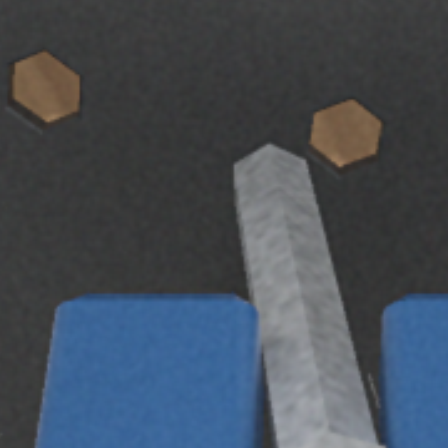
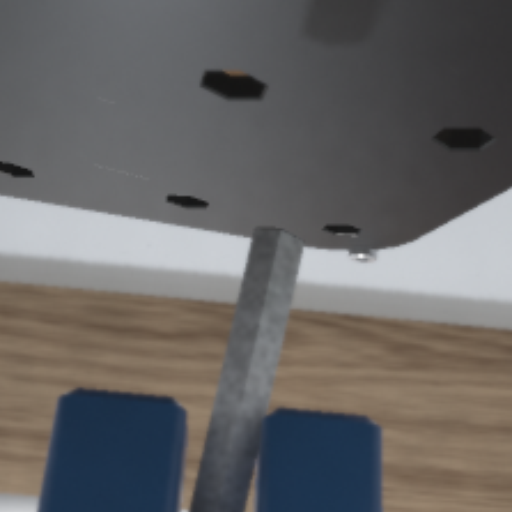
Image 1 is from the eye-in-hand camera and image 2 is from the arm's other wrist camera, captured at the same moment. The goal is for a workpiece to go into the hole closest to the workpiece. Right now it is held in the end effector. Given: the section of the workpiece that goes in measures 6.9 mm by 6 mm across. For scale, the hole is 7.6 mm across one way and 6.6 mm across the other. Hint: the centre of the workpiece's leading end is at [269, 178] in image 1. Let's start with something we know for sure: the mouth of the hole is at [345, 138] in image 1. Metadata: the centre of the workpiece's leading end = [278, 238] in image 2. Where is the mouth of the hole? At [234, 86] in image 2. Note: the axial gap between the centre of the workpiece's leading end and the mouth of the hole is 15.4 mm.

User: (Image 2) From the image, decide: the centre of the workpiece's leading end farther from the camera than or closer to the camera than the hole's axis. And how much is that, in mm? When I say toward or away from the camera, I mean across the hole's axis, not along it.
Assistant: 1.9 mm farther
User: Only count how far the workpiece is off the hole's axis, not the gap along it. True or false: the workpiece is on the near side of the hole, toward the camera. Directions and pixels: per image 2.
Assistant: False
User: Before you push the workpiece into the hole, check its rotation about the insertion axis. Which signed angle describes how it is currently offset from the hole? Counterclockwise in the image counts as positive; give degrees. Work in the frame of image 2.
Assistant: +9°
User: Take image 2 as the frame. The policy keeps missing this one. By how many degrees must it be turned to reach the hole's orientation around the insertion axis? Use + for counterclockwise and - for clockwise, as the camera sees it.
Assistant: -9°
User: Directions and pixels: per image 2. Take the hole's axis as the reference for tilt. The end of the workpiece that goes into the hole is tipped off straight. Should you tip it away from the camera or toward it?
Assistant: toward
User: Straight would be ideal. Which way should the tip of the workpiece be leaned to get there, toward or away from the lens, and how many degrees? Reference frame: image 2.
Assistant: Toward the lens, 9°
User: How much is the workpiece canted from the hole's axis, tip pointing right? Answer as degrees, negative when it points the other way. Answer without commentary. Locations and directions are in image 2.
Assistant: +8
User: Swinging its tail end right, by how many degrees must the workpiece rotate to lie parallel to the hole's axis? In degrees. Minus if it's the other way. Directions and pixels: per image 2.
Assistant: +8
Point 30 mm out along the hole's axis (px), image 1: [349, 271]
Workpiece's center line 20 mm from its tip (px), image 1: [297, 317]
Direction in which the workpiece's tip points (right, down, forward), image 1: [-0.14, -0.63, 0.76]
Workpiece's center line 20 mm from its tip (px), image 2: [241, 403]
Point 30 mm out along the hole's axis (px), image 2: [212, 356]
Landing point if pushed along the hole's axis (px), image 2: [290, 102]
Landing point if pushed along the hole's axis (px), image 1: [277, 120]
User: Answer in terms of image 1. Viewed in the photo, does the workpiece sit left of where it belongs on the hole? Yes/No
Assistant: Yes
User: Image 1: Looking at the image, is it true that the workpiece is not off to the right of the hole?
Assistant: Yes
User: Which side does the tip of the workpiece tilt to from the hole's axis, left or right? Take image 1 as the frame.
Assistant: Left
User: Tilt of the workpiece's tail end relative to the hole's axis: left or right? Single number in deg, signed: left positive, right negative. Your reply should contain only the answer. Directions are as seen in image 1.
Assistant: -9
